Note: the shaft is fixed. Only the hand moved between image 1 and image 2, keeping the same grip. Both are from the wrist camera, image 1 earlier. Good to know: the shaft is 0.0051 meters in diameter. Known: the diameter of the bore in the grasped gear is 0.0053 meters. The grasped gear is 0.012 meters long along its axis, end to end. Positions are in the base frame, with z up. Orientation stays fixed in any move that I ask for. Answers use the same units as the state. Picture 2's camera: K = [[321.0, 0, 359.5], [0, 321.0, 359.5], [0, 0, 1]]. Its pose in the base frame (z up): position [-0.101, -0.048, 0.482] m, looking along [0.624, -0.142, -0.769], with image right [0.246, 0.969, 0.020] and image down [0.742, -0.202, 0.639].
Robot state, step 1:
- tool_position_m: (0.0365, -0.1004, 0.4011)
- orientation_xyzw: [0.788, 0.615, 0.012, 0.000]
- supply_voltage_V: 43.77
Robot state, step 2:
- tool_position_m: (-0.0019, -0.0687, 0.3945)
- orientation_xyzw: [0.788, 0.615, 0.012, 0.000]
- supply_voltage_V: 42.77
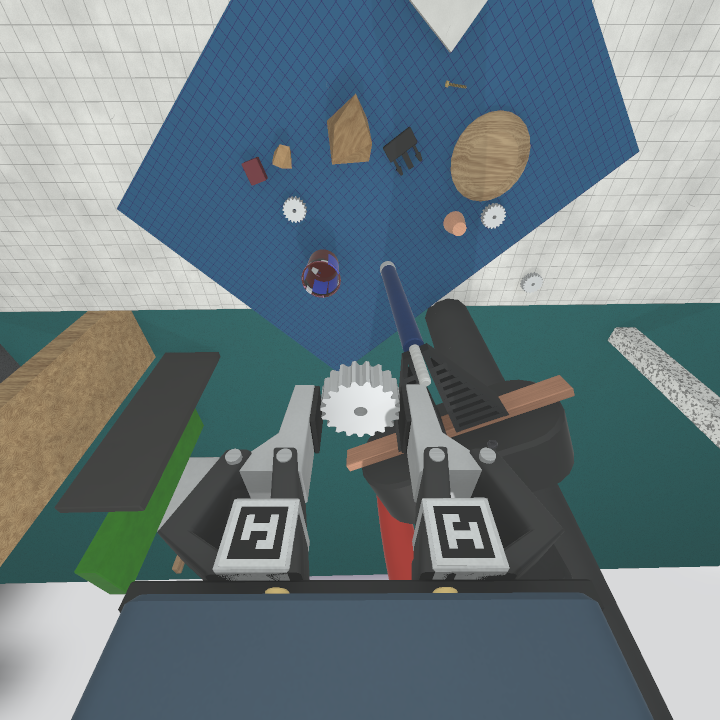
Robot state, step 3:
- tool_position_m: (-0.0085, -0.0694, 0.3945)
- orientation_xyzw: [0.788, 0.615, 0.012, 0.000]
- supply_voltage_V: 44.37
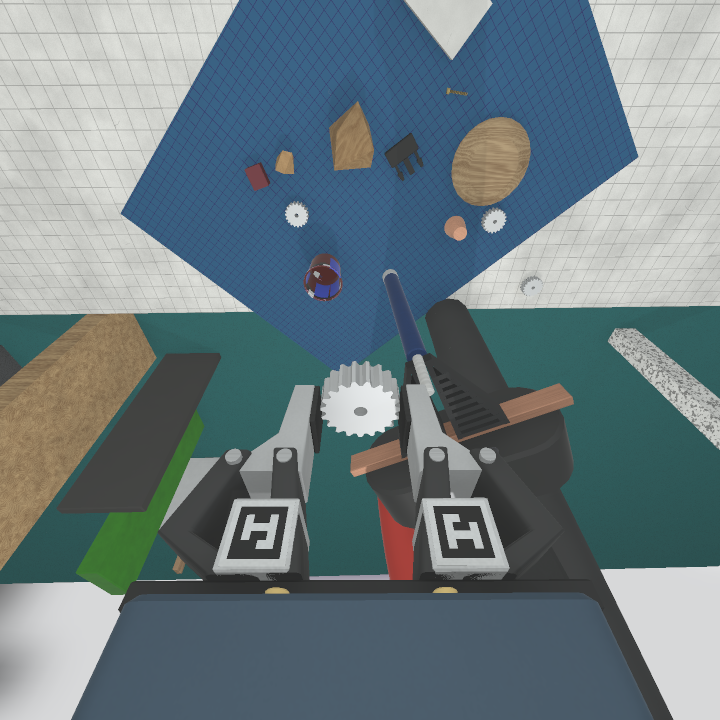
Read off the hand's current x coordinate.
-0.0085
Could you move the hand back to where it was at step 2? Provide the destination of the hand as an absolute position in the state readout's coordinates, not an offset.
(-0.0019, -0.0687, 0.3945)
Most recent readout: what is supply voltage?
44.37 V
